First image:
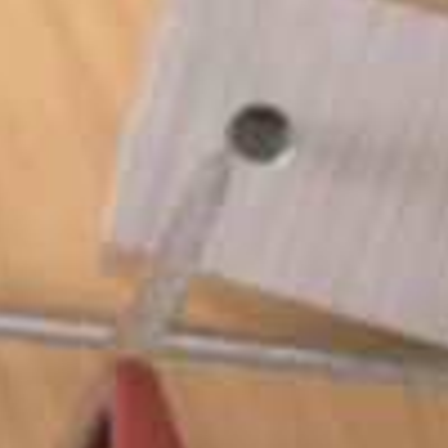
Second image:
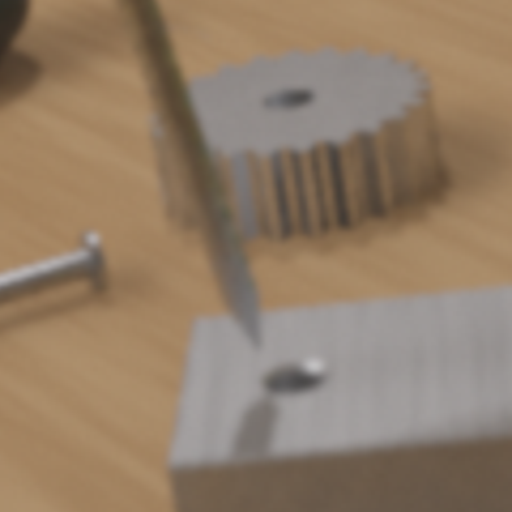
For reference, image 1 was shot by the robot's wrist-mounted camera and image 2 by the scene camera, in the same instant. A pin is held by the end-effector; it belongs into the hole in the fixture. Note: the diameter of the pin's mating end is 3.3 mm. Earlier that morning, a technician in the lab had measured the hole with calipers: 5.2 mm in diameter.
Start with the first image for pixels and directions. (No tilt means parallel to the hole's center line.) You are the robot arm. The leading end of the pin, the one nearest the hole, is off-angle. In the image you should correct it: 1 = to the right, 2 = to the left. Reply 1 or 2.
2
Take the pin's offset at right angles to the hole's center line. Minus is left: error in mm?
-2.7 mm
